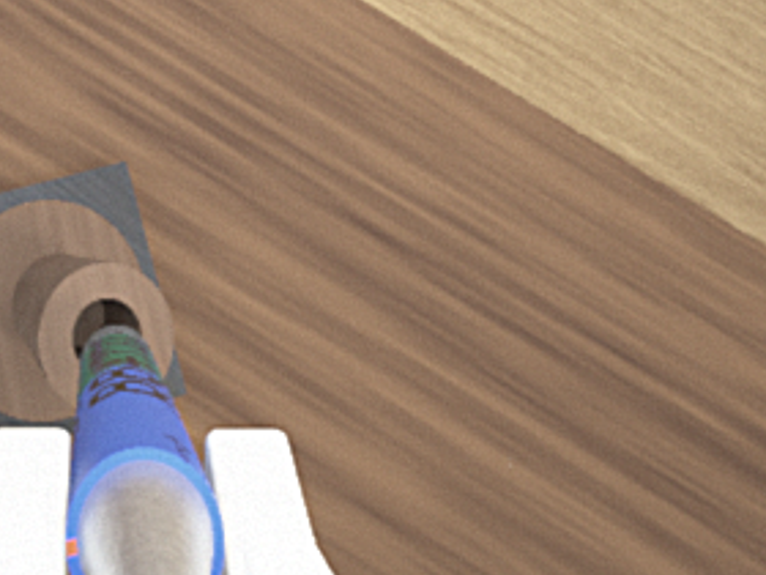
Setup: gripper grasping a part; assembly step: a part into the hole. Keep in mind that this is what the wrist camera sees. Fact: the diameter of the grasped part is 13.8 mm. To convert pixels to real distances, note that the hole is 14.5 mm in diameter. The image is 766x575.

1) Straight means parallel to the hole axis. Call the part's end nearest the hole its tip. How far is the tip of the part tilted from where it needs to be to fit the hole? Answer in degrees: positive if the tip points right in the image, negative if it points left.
+10°
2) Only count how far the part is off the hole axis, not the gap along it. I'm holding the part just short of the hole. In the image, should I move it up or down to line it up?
up
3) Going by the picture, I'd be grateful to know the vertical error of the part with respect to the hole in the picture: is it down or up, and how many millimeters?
Down, 3 mm
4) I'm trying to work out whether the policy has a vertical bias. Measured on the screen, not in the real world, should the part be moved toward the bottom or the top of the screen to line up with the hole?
Top
